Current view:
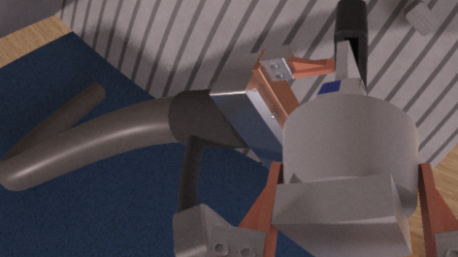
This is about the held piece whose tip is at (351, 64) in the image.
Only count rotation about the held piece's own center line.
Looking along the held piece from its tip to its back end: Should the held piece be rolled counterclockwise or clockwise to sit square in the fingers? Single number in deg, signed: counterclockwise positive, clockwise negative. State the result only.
14
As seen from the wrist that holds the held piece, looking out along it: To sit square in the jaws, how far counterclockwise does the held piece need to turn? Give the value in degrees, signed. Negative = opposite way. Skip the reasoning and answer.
-14
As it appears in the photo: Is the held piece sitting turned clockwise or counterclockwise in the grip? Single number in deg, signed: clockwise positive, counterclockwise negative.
-14
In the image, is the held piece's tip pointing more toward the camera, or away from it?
away
